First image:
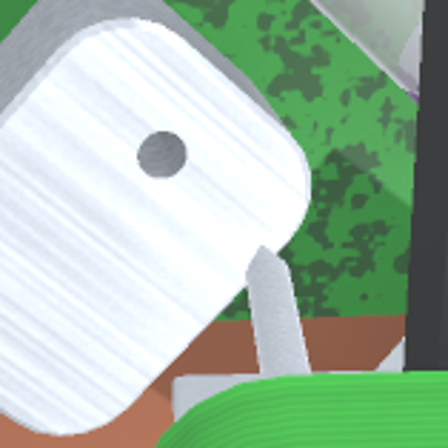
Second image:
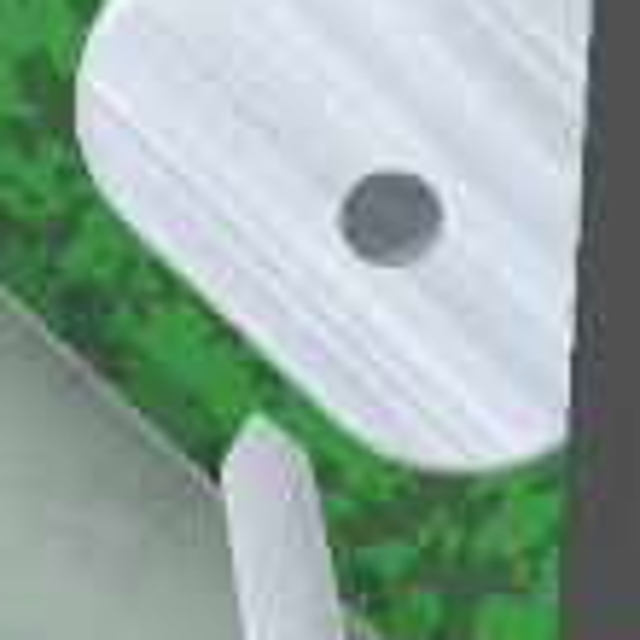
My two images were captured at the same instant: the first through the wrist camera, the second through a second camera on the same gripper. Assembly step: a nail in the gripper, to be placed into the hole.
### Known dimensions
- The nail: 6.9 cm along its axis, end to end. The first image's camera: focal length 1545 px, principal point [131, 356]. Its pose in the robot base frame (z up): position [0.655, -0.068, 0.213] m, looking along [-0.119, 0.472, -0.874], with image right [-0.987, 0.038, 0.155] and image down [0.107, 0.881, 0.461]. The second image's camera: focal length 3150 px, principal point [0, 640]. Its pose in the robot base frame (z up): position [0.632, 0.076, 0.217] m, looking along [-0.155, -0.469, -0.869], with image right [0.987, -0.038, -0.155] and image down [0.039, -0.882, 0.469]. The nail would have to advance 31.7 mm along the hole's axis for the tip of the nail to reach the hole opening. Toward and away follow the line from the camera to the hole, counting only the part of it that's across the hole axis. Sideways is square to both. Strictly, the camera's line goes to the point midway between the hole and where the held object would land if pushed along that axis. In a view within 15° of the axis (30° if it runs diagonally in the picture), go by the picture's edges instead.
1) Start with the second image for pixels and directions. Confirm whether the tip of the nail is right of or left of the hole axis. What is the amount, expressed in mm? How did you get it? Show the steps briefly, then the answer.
Tip at [256, 418], hole at [391, 219]
Gap along the axis ≈ 31.7 mm
Pushed straight in, it lands at [298, 217]
Its miss has a component of 92.5 px left
Scale that way ≈ 15.63 px/mm
Offset = 92.5 / 15.63 = 5.9 mm
Answer: left, 5.9 mm
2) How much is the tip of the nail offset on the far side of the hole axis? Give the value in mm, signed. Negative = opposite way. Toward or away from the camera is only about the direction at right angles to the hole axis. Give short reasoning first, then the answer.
The second image: tip at [256, 418], hole at [391, 219]
The first image: tip at [262, 247], hole at [162, 155]
Let g be the gap along the axis, d the offset away from the second image's camera, and s the offset to the right in the second image
s ≈ -5.9 mm
In the second image it looks 11.7 mm out along the axis: 0.35 g + 0.94 d + 0.04 s = 11.7
In the first image it looks 14.4 mm out along the axis: 0.39 g - 0.79 d - 0.48 s = 14.4
Solving: g = 31.6 mm, d = 0.9 mm
Answer: 0.9
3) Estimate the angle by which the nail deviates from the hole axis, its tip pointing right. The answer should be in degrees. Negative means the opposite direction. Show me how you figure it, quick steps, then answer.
Tip at [256, 418]
20 mm back along its center line: [285, 581]
If it were straight, that would be at [223, 581]
The difference has a component of 61.6 px right
At about 20.04 px/mm, that's 61.6 / 20.04 = 3.1 mm
Its tail end leans asin(3.1 / 20) = 9° that way, so its tip points left
Answer: -9
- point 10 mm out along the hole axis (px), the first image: [176, 182]
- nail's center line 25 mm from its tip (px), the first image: [281, 350]
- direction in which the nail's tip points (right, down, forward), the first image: [0.00, -0.47, 0.88]
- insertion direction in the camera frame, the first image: [-0.16, -0.46, 0.87]
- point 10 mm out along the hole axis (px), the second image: [384, 276]
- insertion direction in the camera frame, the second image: [0.16, -0.47, 0.87]
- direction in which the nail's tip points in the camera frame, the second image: [0.00, -0.47, 0.88]
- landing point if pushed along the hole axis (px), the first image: [207, 151]
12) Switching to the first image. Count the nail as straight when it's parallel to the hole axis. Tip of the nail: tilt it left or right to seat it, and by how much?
Left by 8°
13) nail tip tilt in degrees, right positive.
8
